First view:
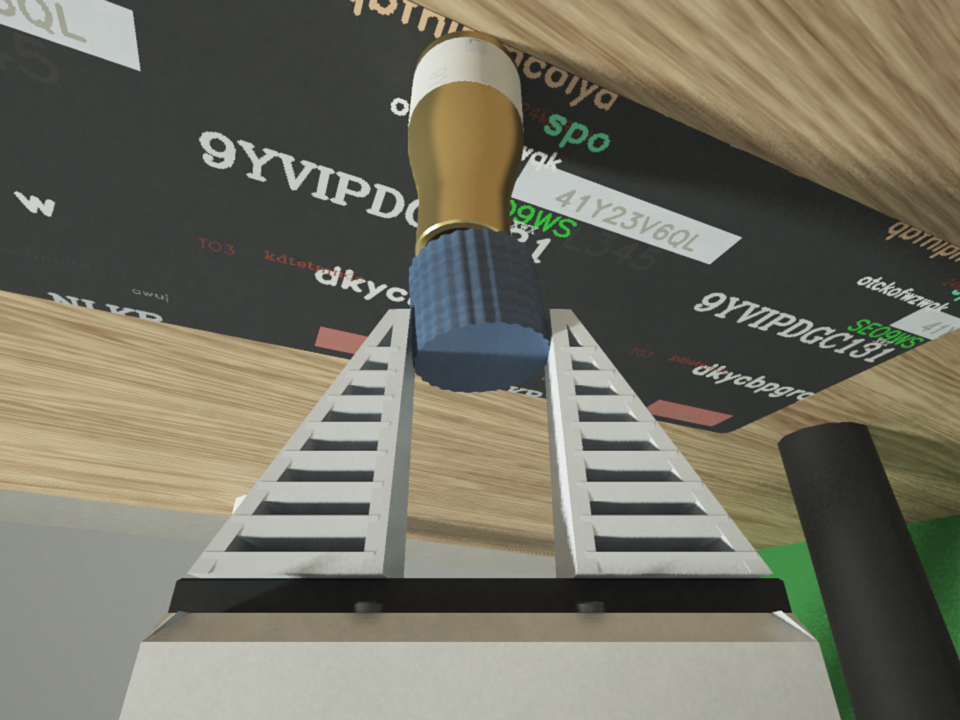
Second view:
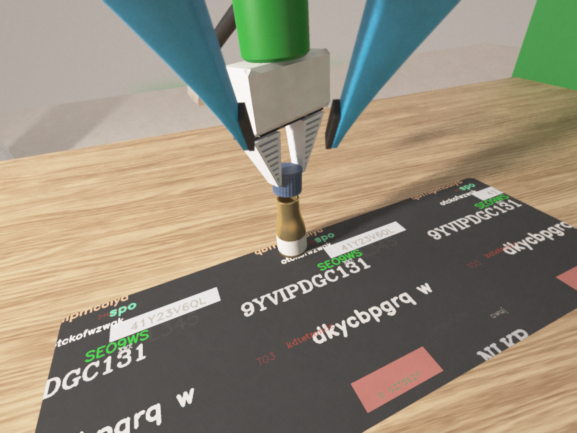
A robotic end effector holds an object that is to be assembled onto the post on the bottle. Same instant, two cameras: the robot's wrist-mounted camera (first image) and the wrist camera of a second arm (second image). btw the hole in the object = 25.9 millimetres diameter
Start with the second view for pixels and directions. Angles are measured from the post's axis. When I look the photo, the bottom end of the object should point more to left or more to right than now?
right

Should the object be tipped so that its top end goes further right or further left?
left

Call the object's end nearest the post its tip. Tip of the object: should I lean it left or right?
Right.

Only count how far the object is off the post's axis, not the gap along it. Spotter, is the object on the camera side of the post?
No

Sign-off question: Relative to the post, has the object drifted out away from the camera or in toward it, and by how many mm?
Out away from the camera, 2.9 mm

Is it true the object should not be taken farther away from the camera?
Yes

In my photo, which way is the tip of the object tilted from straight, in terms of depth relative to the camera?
Toward the camera

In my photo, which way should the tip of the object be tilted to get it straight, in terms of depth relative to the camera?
Away from the camera
